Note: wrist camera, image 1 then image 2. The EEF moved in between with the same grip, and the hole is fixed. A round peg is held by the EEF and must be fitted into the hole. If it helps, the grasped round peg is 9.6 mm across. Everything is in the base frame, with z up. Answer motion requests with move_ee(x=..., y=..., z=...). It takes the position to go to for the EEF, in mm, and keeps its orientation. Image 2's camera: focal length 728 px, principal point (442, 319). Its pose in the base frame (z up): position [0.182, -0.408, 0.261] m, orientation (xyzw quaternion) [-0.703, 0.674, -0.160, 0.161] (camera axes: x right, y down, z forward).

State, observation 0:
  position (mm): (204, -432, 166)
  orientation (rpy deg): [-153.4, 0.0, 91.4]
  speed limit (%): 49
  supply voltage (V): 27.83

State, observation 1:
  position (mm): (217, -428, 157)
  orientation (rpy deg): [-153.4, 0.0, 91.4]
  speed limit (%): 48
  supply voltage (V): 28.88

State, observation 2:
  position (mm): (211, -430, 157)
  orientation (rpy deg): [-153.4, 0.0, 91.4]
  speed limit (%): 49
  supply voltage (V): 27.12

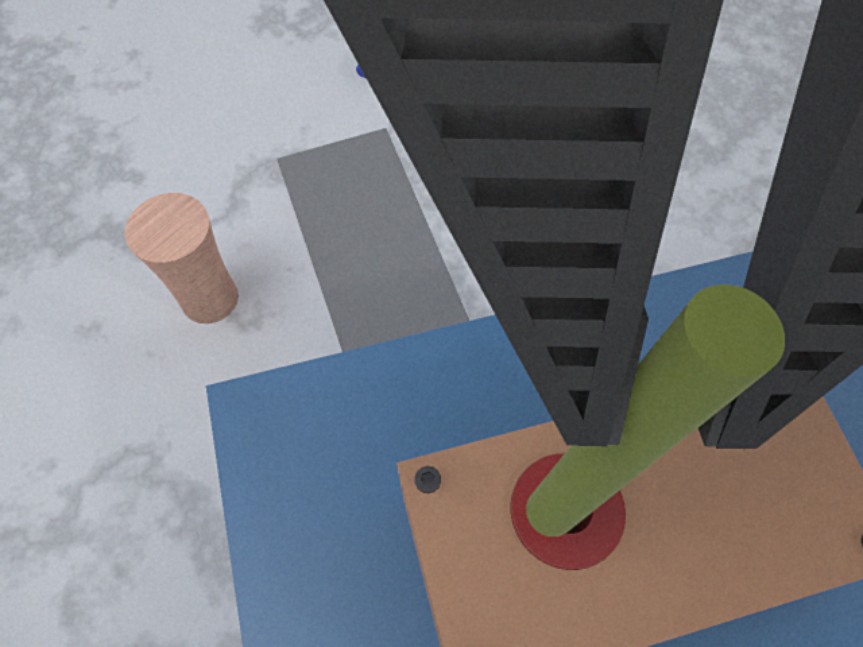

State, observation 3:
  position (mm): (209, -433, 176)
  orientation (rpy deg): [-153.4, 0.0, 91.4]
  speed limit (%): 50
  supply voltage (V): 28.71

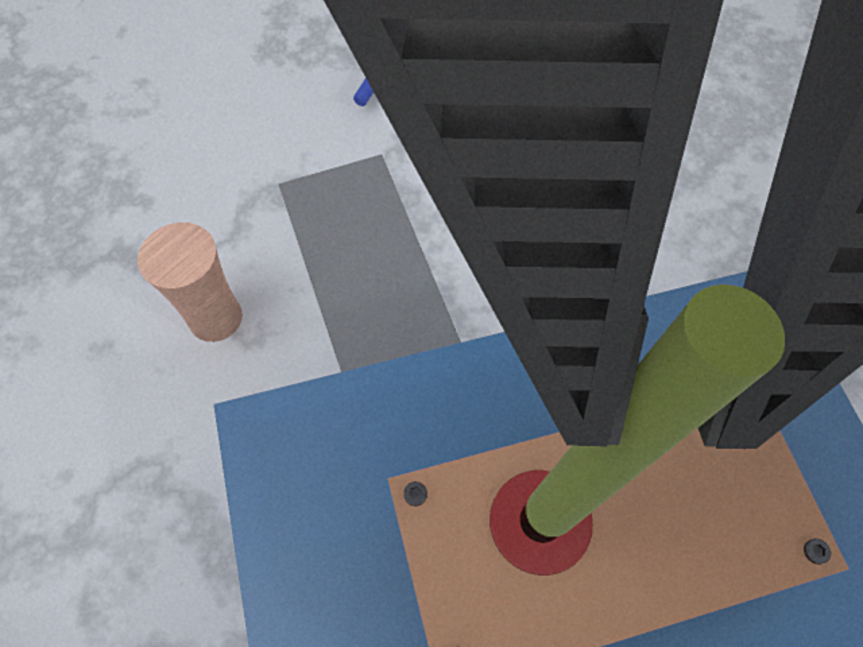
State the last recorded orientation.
[-153.4, 0.0, 91.4]

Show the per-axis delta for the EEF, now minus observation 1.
(-8, -5, 19)

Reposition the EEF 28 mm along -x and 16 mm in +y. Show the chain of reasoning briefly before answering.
Now at (209, -433, 176)
Move by (-28, 16, 0)
x: 209 - 28 = 181
y: -433 + 16 = -417
z: 176 + 0 = 176
So: move_ee(x=181, y=-417, z=176)

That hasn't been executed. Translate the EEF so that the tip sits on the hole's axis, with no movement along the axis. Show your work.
Now at (209, -433, 176)
Move by (4, -2, 0)
x: 209 + 4 = 213
y: -433 - 2 = -435
z: 176 + 0 = 176
So: move_ee(x=213, y=-435, z=176)
